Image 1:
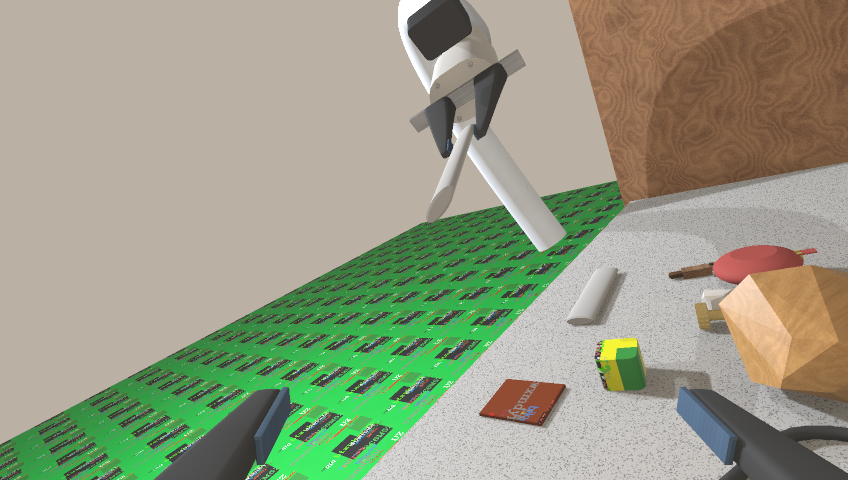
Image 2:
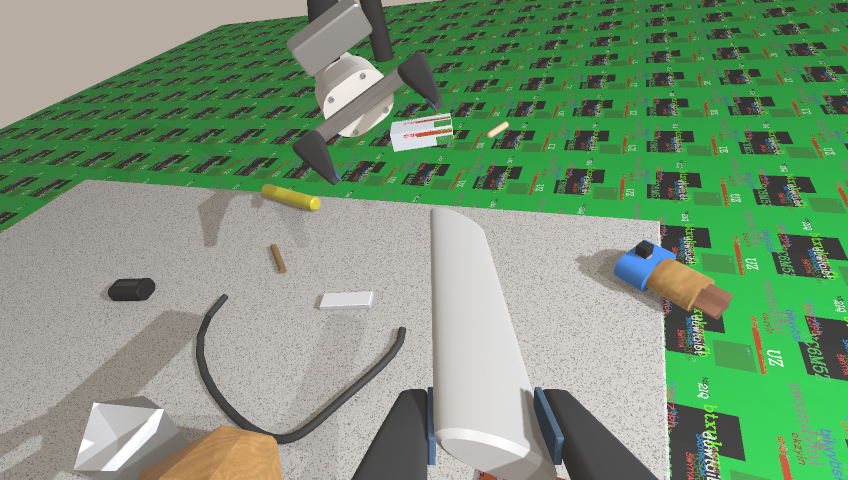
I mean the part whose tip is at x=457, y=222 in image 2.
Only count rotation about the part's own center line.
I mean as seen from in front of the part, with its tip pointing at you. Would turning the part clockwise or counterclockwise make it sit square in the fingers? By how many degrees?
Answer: 27.6° clockwise

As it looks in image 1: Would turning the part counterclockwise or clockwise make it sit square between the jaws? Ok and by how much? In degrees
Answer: 27.6° clockwise
